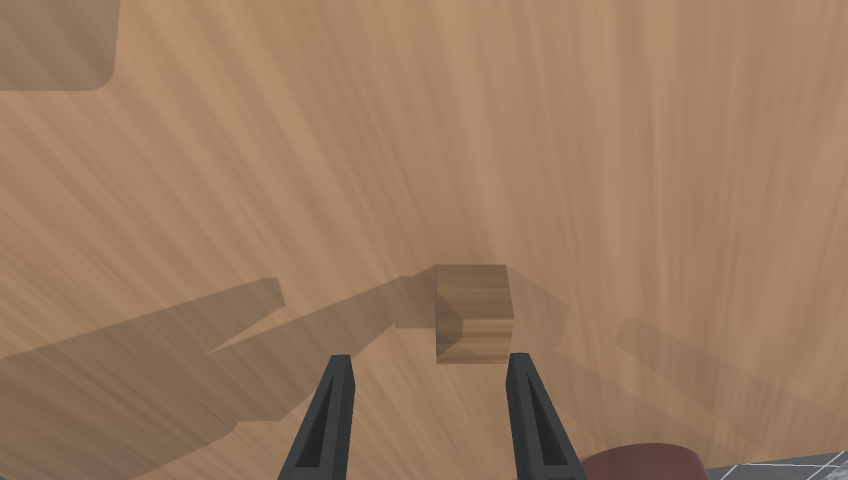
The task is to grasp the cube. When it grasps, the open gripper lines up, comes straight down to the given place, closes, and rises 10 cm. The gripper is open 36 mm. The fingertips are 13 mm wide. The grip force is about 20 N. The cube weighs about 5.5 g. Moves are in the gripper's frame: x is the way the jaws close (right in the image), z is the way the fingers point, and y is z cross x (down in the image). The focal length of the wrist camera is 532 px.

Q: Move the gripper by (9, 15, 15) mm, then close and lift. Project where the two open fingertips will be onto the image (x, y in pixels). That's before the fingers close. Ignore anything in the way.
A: (395, 353) and (528, 352)

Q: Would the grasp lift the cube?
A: No.

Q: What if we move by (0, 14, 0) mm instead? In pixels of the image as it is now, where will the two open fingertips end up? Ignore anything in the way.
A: (358, 402) and (502, 401)

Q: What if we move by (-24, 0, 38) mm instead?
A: (281, 257) and (407, 256)
